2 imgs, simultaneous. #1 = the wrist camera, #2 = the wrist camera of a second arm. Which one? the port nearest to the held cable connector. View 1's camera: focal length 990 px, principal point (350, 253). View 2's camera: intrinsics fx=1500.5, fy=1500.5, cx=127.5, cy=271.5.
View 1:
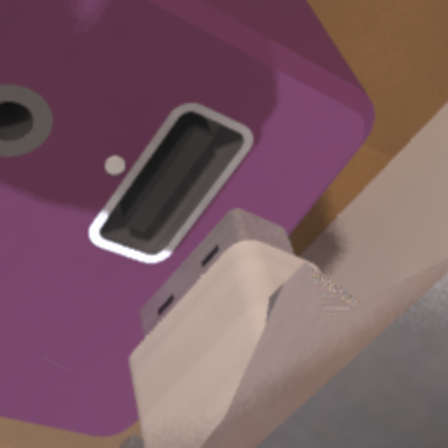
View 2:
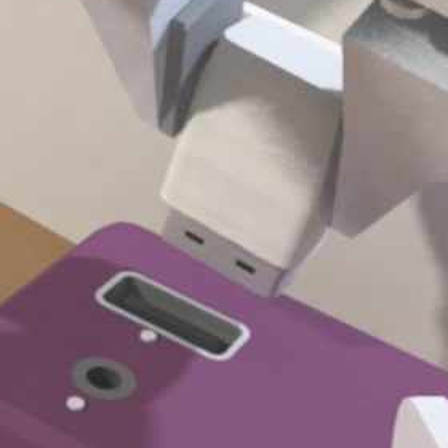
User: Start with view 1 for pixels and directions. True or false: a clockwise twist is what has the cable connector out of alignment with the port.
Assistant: True
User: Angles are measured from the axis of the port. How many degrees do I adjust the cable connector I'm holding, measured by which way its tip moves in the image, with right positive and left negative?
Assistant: -3°
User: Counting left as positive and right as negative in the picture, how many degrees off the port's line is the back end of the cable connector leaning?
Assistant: 3°
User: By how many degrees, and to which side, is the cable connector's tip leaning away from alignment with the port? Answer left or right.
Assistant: 3 degrees, right
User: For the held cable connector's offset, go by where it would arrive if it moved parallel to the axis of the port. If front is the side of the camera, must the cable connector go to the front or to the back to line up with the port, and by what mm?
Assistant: To the front, 6.2 mm.
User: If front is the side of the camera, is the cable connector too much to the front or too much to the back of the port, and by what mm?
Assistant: Too much to the back, 6.2 mm.
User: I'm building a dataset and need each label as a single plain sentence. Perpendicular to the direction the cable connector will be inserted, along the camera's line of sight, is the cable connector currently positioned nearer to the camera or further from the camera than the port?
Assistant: It is positioned further from the camera.
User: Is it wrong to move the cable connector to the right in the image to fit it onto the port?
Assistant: Yes
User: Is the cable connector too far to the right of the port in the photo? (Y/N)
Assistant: Y
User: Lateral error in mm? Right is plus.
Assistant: 1.1 mm
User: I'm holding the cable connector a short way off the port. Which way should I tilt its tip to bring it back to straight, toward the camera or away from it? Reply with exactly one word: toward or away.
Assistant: away
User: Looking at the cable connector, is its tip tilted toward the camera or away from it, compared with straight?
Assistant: toward
